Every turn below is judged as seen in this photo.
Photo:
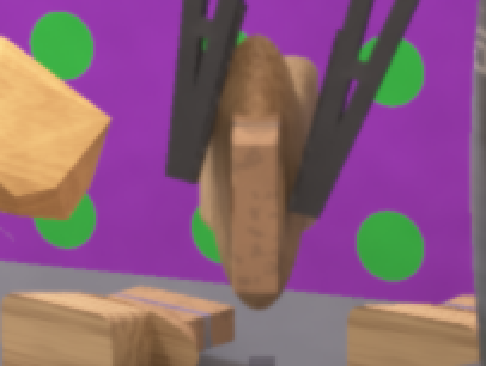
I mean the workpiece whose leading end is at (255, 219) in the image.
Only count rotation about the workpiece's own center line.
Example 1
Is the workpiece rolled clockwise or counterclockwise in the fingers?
Counterclockwise
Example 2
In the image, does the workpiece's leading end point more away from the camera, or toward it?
Toward
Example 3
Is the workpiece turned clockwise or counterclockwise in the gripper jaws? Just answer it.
Counterclockwise
